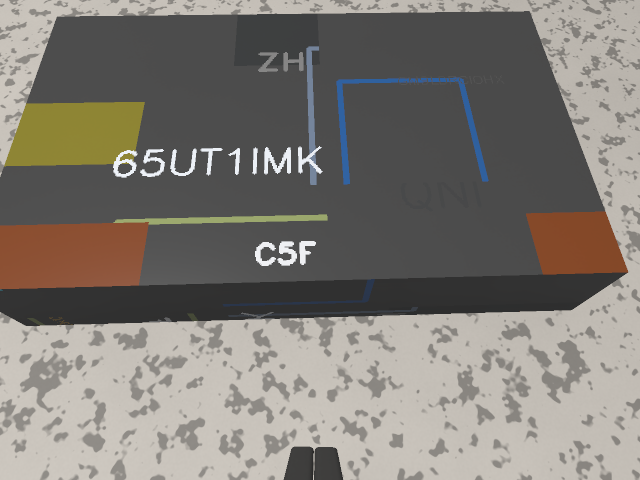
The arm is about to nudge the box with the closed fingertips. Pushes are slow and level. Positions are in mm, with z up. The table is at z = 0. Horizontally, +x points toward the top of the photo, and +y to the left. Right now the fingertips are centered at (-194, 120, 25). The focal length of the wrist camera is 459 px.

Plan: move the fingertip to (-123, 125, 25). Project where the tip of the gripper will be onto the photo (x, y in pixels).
(299, 195)

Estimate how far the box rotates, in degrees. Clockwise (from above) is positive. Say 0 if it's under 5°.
0
